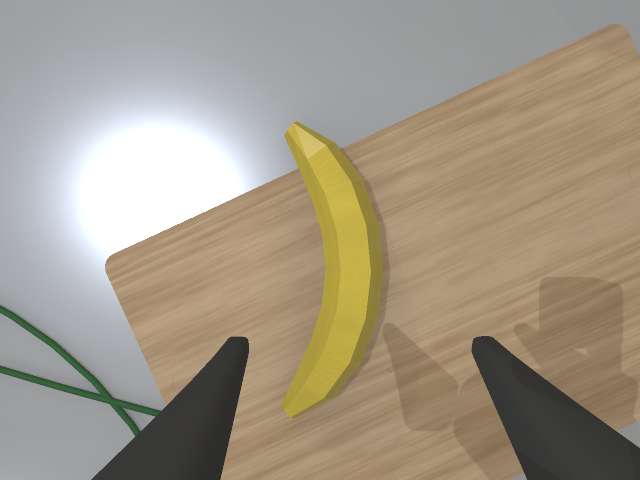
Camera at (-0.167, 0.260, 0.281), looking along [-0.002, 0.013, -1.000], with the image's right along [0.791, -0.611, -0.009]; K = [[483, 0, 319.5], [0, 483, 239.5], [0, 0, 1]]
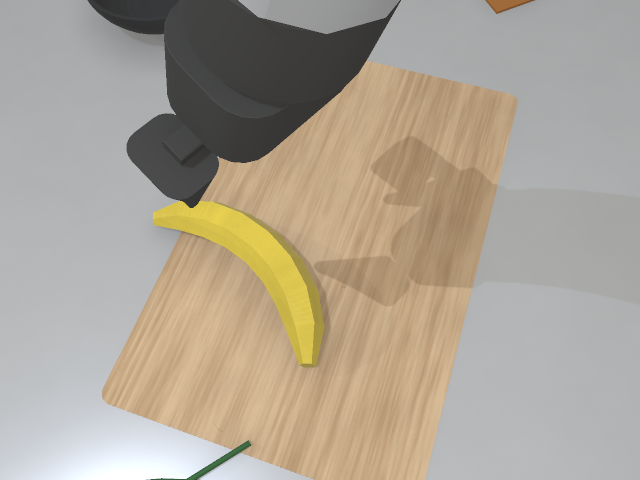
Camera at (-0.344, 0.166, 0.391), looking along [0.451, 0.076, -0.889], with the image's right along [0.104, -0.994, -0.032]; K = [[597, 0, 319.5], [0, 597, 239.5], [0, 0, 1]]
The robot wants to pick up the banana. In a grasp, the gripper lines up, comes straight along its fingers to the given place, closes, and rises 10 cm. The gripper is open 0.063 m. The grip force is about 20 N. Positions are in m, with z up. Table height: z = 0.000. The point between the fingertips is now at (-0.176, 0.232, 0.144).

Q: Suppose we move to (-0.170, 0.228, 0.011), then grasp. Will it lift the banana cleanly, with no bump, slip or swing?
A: Yes

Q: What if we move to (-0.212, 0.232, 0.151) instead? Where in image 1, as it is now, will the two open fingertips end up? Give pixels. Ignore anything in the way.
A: (138, 432) and (373, 433)

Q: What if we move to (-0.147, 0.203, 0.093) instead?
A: (373, 331) and (536, 331)

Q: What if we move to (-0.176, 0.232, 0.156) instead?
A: (241, 355) and (486, 355)

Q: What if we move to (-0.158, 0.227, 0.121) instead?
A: (311, 308) and (502, 308)

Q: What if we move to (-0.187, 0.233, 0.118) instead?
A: (231, 345) and (418, 345)

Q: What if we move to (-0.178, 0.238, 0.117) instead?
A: (244, 318) and (430, 318)

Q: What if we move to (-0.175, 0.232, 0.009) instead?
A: (288, 293) and (400, 293)
